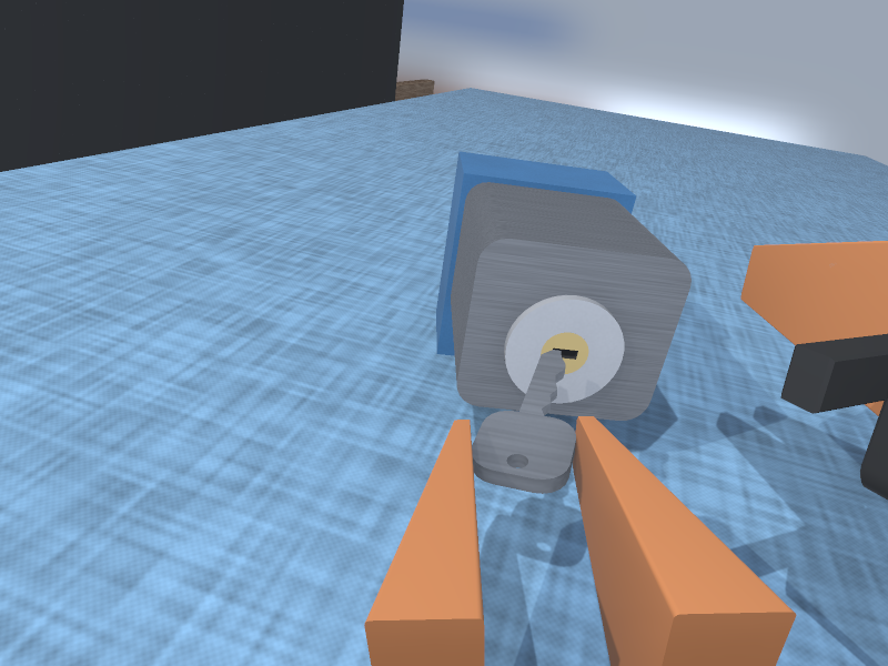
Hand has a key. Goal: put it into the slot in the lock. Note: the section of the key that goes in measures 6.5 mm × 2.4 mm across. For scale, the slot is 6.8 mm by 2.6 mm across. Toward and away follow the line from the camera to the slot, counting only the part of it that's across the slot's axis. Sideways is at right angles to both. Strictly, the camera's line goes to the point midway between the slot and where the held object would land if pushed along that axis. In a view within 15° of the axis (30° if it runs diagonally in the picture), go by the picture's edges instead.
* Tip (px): x=556, y=354
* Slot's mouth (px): x=564, y=353
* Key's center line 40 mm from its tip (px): x=520, y=457
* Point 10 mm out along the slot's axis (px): x=572, y=373
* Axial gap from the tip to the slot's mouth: 7.3 mm
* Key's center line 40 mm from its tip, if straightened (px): x=596, y=459
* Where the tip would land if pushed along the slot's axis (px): x=551, y=340
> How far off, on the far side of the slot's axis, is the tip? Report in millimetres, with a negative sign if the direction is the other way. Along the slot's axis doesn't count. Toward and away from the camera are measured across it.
-5.2
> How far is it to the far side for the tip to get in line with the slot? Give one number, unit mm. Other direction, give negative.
5.2
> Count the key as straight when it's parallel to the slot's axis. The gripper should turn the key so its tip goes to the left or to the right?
So the tip goes to the left.
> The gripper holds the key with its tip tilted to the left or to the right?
The tip is tilted to the right.
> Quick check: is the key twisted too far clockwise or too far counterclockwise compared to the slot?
counterclockwise
